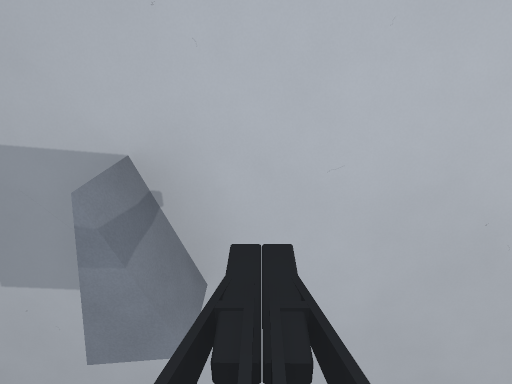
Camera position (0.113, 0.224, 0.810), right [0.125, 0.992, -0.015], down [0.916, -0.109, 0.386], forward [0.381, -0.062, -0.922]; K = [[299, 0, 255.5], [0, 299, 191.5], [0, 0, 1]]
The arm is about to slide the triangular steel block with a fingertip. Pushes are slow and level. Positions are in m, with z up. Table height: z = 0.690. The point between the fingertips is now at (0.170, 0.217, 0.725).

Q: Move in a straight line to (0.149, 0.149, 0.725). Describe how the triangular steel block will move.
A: It slides, and turns counterclockwise by about 35° (seen from above).

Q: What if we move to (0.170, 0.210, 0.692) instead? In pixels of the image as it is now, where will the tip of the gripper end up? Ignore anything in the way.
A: (244, 211)

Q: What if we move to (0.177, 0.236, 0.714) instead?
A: (311, 245)

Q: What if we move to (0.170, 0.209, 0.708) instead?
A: (239, 230)
